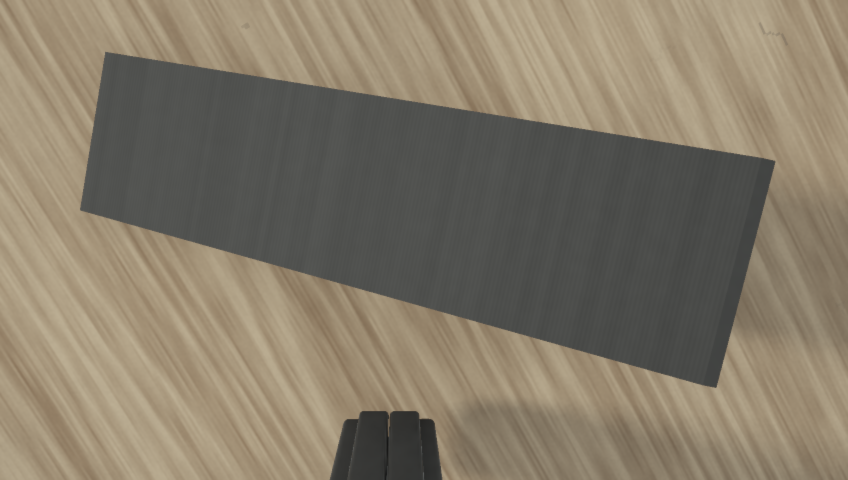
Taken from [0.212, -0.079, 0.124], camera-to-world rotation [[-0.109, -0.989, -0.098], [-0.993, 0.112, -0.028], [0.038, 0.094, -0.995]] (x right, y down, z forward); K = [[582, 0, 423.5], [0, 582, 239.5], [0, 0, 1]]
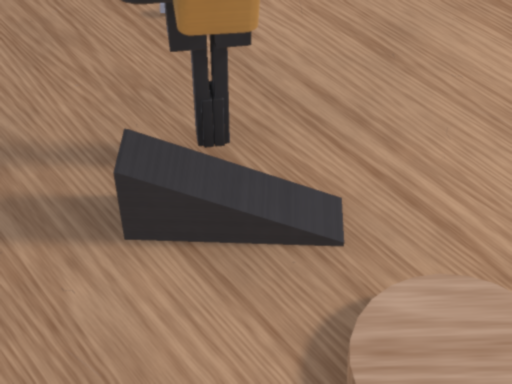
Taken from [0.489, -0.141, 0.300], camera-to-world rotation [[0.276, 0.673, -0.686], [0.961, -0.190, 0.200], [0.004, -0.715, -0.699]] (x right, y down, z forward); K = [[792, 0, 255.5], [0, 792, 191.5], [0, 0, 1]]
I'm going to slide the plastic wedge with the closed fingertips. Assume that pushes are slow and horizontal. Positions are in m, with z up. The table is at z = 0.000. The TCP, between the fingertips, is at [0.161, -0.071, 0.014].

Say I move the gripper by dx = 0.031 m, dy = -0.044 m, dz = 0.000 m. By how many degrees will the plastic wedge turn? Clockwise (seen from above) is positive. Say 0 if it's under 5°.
-20
